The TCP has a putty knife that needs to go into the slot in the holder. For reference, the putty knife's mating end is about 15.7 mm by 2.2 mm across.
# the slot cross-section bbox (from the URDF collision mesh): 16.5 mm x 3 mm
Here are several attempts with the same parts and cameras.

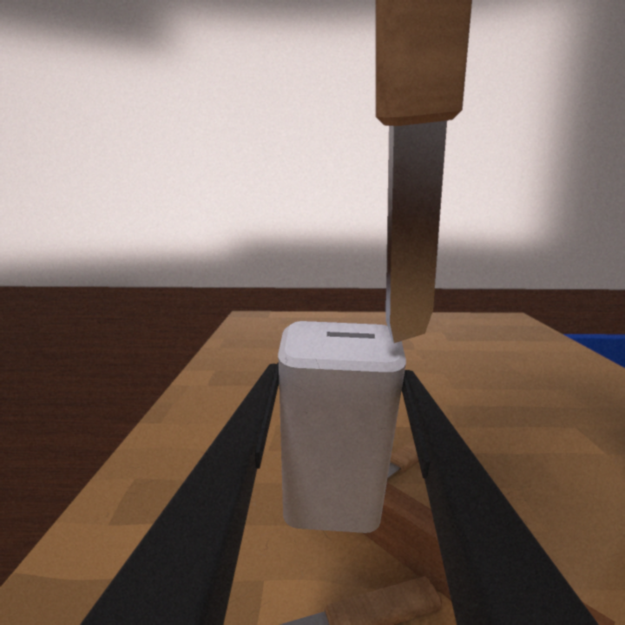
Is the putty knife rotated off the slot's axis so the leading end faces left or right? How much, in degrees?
Right, 5 deg
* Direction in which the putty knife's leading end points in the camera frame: [0.07, 0.88, 0.46]

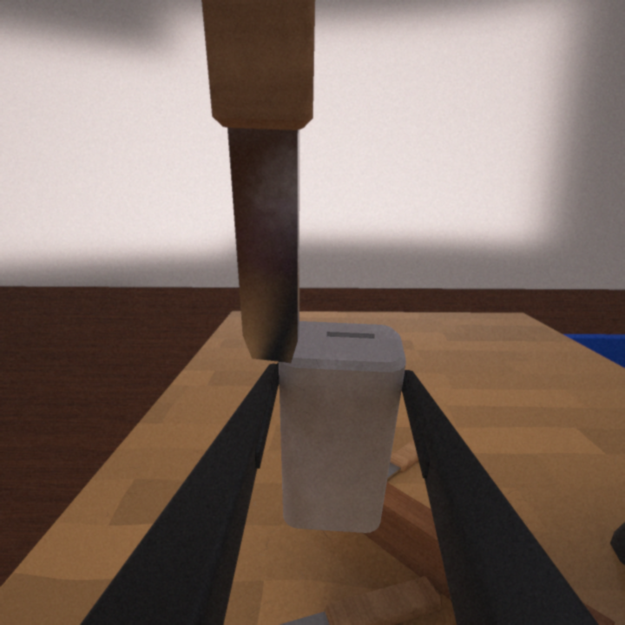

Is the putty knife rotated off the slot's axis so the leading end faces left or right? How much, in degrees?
0 deg
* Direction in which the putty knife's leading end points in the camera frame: [-0.02, 0.87, 0.49]
